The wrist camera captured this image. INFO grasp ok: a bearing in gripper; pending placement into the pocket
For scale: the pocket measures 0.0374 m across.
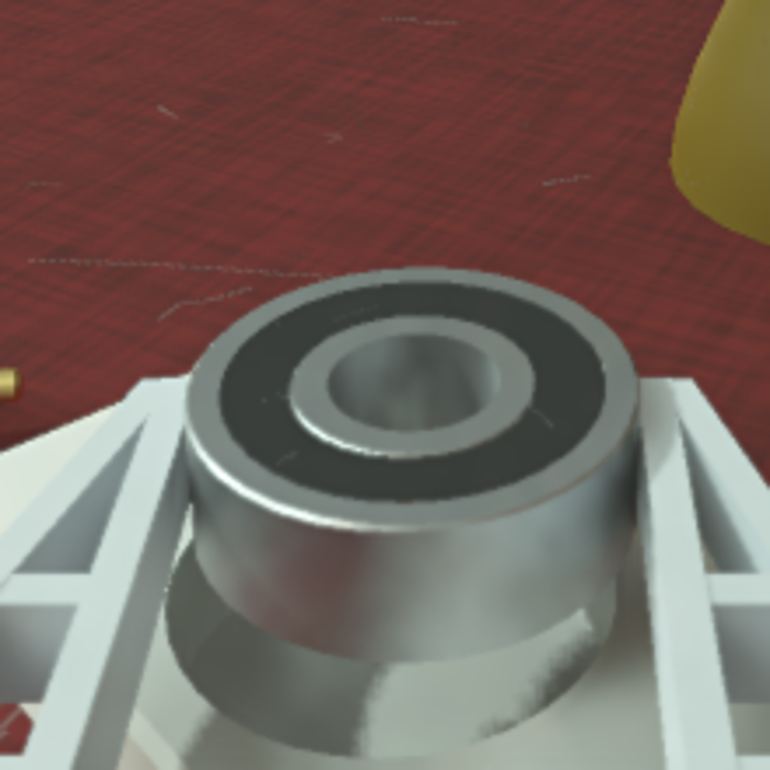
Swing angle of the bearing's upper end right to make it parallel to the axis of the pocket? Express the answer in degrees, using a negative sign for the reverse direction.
0.0
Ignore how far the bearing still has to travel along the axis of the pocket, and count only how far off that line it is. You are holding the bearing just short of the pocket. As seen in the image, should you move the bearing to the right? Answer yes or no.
No
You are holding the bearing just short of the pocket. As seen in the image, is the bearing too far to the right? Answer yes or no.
Yes
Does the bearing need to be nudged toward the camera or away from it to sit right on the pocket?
Toward it
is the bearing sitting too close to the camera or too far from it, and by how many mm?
too far from the camera, 0.7 mm
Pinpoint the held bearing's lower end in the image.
x=416, y=502
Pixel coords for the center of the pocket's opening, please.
x=392, y=582
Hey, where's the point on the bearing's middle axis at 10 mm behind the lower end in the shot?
x=414, y=397
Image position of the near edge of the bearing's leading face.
x=421, y=662
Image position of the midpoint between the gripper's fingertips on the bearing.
x=417, y=416
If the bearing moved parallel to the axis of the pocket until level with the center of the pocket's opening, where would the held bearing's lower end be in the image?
x=417, y=576
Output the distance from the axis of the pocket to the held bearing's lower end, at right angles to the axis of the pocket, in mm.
2.2 mm
